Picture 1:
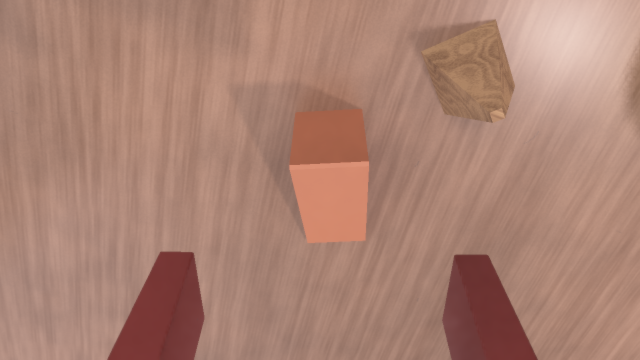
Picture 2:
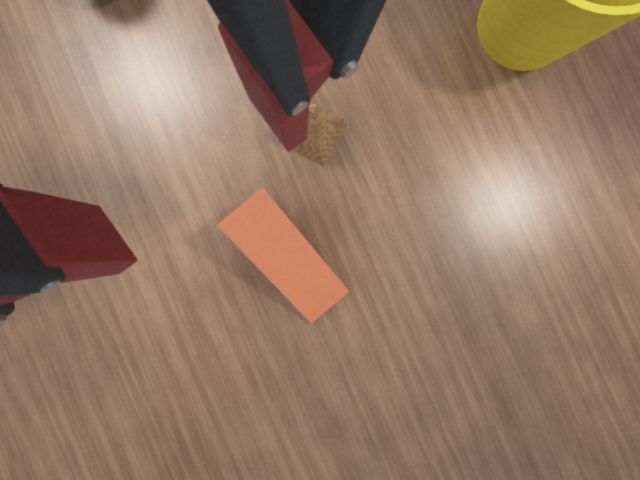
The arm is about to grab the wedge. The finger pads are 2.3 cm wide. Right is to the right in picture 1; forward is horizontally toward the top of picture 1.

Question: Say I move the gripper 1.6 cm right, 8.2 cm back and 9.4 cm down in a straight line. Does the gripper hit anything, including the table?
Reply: No.
